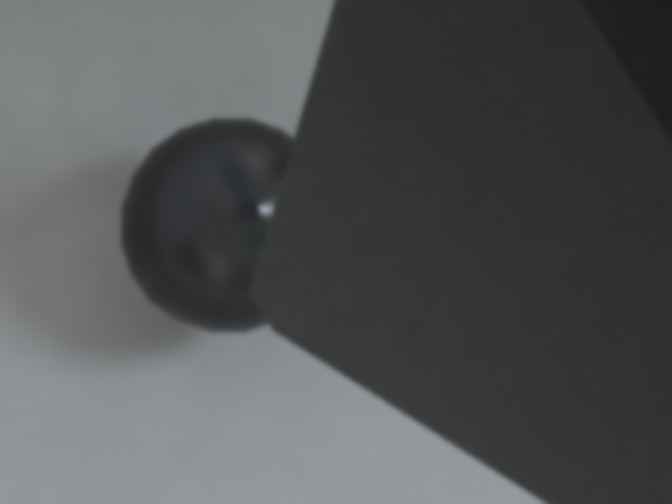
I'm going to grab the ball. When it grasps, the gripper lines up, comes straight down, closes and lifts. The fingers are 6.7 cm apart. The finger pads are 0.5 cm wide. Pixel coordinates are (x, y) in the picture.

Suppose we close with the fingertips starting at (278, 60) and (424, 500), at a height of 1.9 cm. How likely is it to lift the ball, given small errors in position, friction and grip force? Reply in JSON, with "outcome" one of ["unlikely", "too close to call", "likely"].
{"outcome": "unlikely"}
